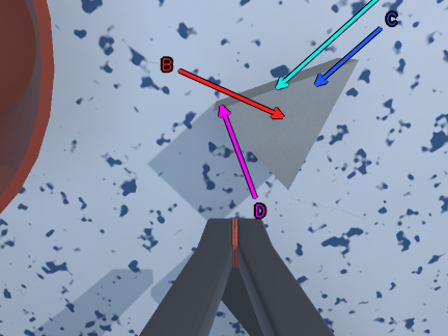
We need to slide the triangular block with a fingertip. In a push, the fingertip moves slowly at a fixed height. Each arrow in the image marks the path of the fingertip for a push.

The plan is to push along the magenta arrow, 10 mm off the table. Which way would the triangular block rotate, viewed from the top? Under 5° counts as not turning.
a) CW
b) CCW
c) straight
a
